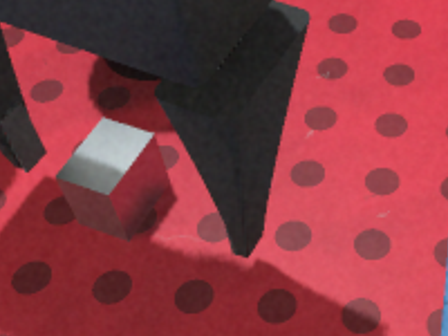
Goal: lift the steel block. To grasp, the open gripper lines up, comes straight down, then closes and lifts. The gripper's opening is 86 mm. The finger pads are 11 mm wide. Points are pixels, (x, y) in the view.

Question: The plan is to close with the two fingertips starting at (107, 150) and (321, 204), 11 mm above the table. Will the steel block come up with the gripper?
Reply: No.
